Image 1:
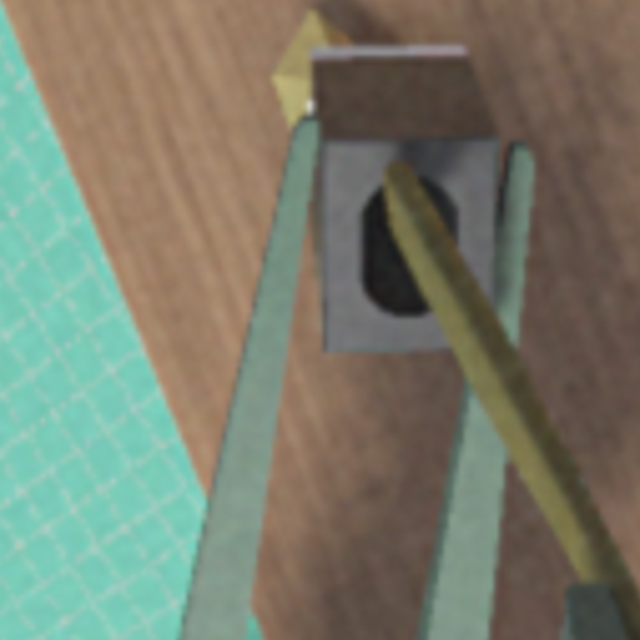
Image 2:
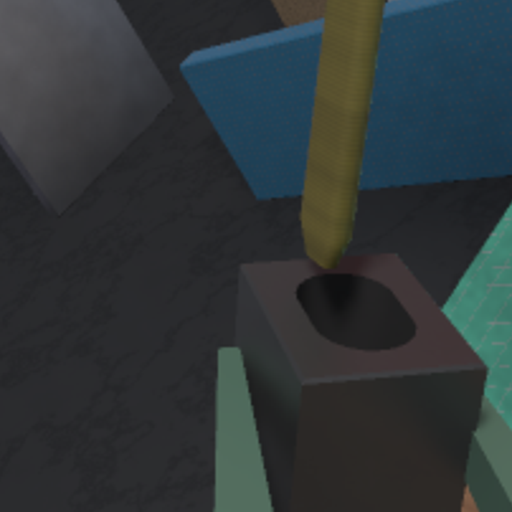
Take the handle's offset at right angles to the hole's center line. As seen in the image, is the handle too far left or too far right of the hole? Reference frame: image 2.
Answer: Too far left
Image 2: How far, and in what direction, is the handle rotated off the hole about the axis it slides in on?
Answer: 9 degrees counterclockwise
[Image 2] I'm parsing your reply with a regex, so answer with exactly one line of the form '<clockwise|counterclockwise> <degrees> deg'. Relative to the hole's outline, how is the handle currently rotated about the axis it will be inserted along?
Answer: counterclockwise 9 deg
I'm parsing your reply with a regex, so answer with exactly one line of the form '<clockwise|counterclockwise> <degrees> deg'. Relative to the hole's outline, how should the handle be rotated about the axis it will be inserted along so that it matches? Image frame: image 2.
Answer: clockwise 9 deg
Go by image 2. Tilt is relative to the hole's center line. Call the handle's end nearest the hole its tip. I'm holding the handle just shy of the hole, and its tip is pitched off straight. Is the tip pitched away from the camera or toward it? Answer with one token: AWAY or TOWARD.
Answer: TOWARD
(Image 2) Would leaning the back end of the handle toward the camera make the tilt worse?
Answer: No
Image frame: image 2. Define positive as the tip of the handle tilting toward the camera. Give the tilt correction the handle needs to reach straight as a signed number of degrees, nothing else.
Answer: -5
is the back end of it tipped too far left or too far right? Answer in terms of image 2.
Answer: right
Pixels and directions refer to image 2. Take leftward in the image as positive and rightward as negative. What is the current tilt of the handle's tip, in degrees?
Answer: 2°
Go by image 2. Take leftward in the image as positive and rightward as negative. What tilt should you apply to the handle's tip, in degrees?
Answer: -2°
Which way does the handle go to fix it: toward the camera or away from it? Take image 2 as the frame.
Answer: Toward the camera, 6.3 mm.
